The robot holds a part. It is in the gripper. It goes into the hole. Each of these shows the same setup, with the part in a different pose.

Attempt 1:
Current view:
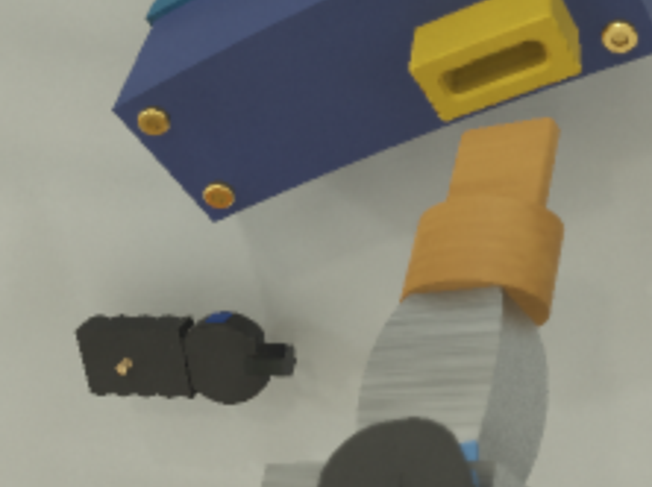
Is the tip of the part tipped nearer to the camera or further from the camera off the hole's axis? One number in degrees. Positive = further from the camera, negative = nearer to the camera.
-17.7
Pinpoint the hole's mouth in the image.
(495,70)
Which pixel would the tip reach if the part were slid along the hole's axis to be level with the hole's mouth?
(511,81)

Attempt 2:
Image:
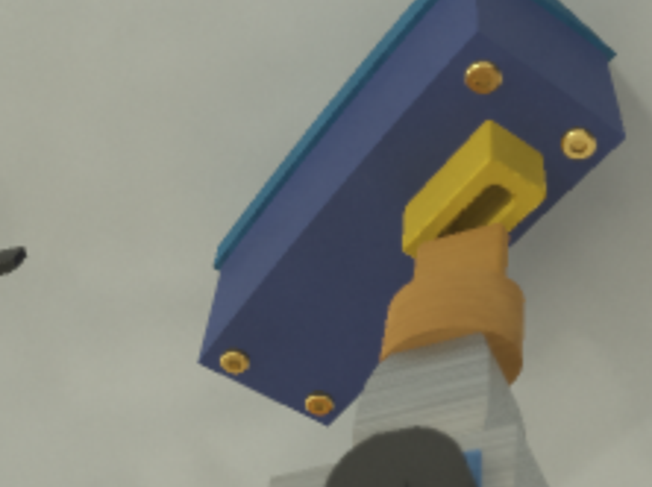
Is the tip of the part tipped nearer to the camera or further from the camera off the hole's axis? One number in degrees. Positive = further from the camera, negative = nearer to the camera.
-1.4
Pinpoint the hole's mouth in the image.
(473,223)
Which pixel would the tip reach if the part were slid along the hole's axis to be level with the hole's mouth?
(463,232)

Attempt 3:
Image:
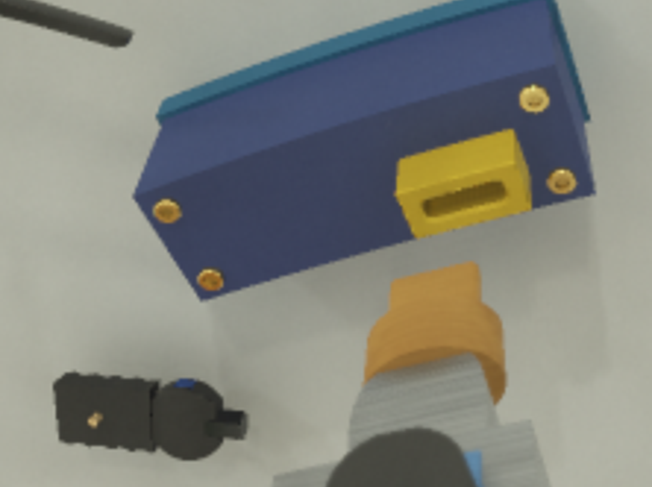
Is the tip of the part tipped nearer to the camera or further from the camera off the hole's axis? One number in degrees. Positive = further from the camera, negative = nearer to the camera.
5.7
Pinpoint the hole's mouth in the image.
(464,201)
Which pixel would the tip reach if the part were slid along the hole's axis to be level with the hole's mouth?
(438,179)

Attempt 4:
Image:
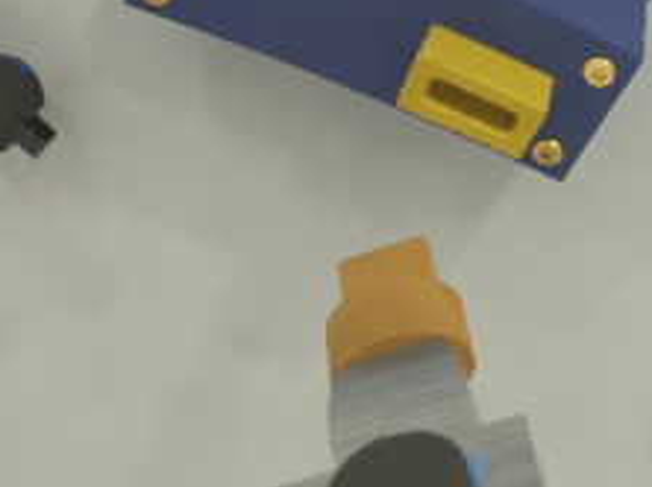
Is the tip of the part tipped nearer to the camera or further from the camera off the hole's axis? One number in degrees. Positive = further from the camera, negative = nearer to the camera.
6.8
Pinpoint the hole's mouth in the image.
(470,108)
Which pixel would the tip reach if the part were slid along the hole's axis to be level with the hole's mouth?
(412,168)

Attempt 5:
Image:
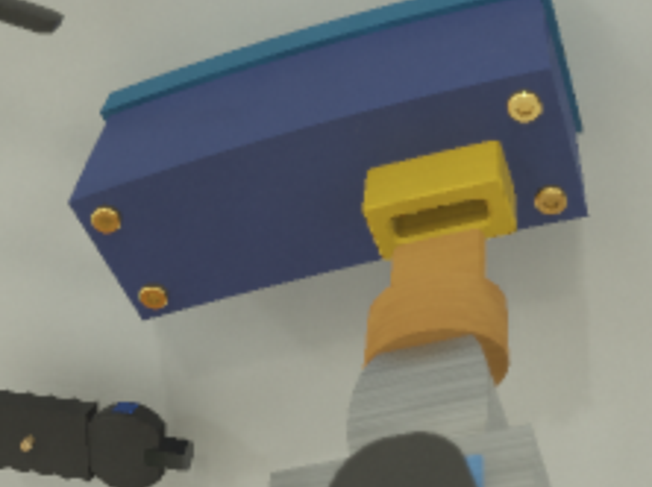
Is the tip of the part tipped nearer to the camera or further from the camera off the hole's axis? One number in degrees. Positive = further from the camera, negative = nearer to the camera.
0.0
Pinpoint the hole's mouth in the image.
(439,221)
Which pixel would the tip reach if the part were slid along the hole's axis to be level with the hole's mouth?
(439,221)

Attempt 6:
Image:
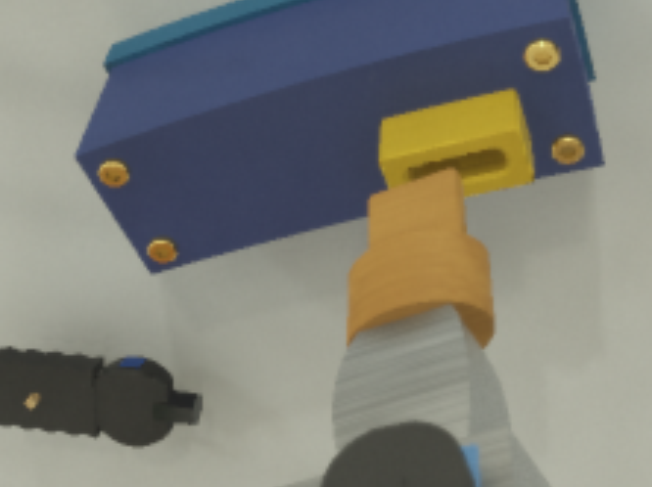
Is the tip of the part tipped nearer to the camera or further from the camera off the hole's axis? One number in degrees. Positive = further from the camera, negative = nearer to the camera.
-7.1
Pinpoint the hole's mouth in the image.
(457,171)
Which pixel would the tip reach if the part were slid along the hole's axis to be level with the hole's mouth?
(416,149)

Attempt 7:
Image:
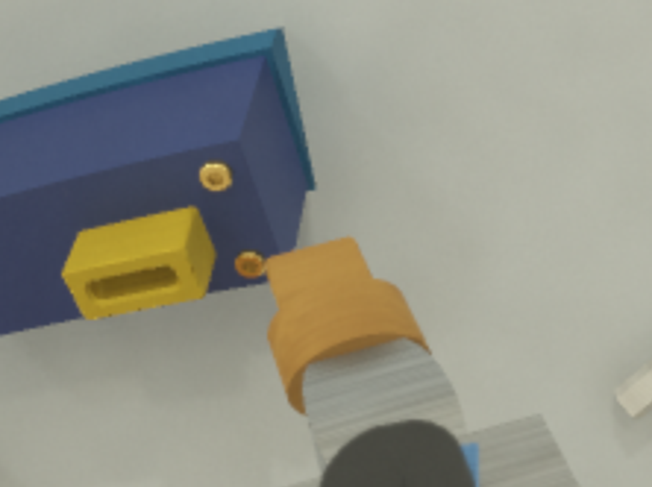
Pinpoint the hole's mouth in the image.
(132,285)
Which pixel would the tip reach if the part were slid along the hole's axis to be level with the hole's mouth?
(313,232)

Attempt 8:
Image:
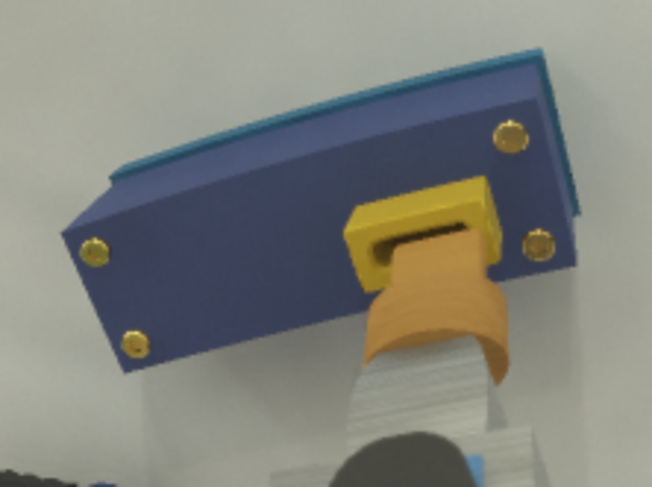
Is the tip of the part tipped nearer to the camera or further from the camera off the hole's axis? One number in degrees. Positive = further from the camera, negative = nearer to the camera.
-15.3
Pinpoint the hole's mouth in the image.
(421,246)
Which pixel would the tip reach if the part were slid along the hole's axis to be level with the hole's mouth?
(439,241)
